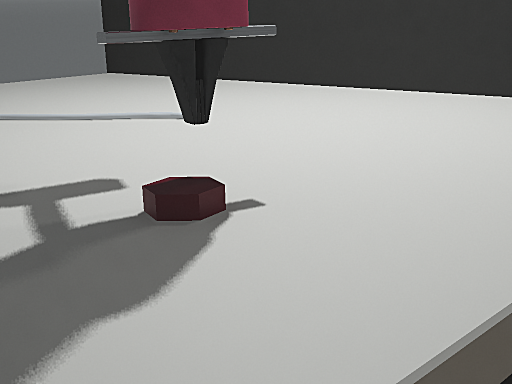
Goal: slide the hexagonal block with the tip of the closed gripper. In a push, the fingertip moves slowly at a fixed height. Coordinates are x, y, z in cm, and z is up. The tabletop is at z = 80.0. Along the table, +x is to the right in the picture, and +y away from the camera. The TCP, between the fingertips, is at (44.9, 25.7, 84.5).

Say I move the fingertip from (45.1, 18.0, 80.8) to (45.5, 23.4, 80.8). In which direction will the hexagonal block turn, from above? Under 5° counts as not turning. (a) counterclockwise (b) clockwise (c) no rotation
a
